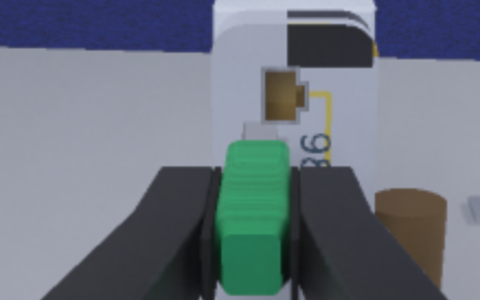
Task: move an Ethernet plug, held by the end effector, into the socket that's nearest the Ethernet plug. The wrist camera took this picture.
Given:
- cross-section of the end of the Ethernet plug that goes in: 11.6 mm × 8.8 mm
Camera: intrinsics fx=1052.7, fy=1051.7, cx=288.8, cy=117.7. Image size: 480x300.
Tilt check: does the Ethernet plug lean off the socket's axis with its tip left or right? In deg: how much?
0°

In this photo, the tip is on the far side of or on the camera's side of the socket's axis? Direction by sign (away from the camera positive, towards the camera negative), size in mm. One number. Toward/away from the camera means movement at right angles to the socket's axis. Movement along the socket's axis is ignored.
0

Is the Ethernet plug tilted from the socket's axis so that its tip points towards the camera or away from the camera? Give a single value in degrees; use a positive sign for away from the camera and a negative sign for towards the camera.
0

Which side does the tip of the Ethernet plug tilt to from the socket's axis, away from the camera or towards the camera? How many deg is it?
0°

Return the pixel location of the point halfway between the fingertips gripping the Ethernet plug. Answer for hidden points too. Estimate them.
[256, 203]

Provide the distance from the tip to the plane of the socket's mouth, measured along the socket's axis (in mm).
40 mm

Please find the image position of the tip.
[260, 147]

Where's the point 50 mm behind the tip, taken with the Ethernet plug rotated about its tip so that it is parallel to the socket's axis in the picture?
[252, 250]

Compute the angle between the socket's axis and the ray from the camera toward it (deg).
16°

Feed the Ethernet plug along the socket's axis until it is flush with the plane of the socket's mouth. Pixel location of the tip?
[265, 93]

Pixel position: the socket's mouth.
[280, 96]

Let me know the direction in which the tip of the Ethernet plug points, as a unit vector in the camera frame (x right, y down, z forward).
[0.00, -0.30, 0.96]

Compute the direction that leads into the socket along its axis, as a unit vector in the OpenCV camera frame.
[0.00, -0.30, 0.96]
